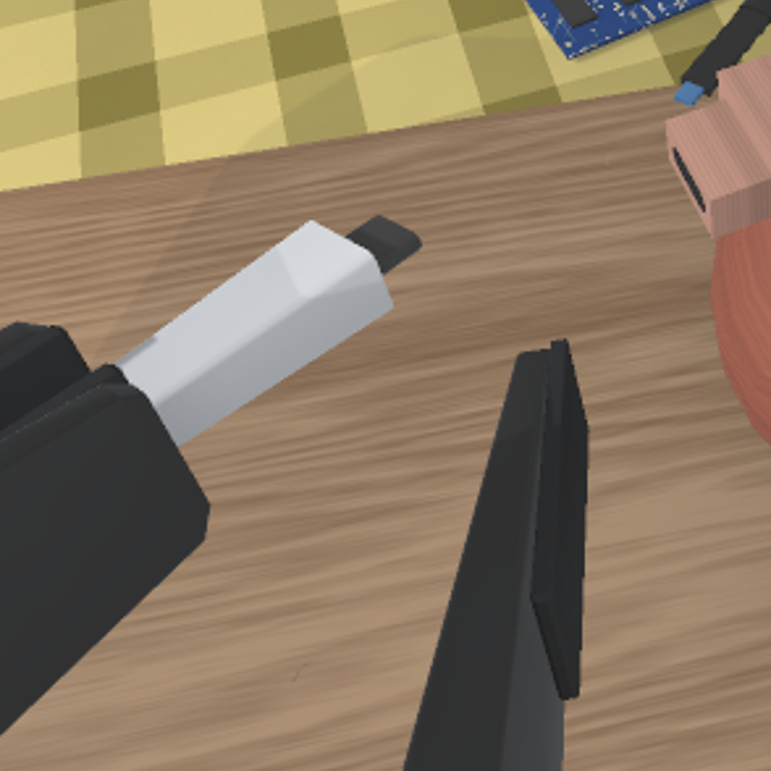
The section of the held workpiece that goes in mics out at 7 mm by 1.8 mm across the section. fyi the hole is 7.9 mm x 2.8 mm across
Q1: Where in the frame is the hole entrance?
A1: x=688, y=179
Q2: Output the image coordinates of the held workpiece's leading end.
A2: x=399, y=230
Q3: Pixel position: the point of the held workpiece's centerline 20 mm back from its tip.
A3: x=203, y=365
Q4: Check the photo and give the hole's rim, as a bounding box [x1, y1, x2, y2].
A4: [672, 146, 705, 212]
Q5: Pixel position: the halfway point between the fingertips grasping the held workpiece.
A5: x=129, y=414
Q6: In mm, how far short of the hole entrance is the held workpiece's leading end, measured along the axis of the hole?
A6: 26.1 mm
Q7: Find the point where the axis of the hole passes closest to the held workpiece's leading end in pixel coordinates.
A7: x=415, y=277
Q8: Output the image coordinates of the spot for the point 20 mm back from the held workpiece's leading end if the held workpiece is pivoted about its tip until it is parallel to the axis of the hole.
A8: x=171, y=310
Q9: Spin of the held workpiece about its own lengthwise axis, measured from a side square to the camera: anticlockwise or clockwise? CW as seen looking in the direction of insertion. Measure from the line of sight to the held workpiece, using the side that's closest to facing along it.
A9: Clockwise
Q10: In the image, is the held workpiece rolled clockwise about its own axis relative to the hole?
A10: No
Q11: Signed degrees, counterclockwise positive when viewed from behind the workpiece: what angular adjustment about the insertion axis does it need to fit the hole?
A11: -17
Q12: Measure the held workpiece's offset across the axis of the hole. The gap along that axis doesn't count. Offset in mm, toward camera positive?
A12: -4.1 mm
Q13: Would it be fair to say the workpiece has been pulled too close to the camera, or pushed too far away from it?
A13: pushed
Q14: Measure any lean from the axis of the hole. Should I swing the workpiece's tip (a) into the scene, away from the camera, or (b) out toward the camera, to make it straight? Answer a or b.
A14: b
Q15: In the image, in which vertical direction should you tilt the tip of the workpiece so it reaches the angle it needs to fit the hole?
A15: Down
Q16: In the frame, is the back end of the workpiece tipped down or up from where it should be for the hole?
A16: down
